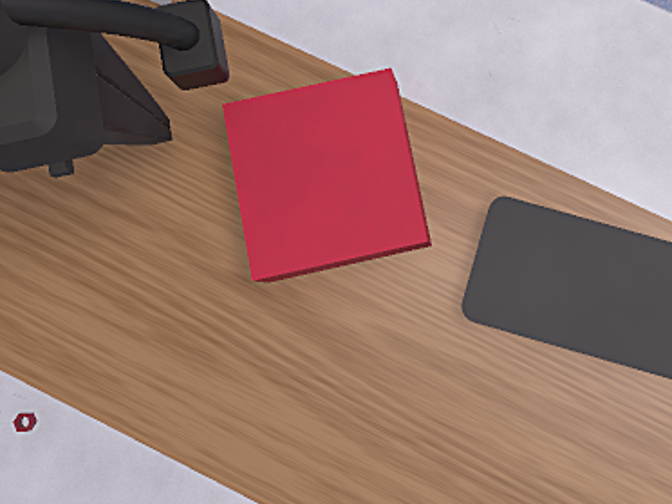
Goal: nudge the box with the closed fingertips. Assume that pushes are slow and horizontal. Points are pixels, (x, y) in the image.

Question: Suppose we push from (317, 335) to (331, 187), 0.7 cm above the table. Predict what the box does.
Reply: It slides along with almost no turn.
